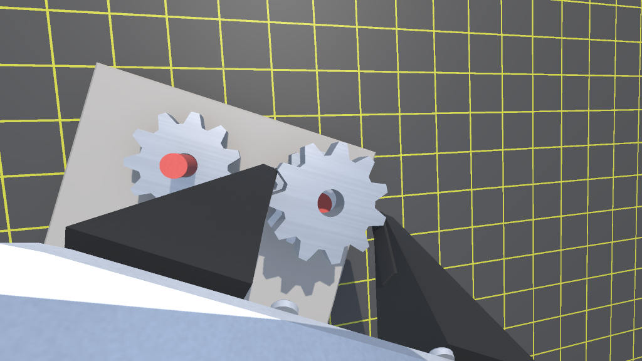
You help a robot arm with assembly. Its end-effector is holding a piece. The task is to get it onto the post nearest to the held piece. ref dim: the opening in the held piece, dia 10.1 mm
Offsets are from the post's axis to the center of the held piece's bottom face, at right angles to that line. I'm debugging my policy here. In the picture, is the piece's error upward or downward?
Upward
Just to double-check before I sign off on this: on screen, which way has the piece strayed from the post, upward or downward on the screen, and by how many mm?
Upward, 2 mm
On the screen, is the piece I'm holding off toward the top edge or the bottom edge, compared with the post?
top
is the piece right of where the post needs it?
yes
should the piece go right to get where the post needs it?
no
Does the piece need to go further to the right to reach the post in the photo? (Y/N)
N
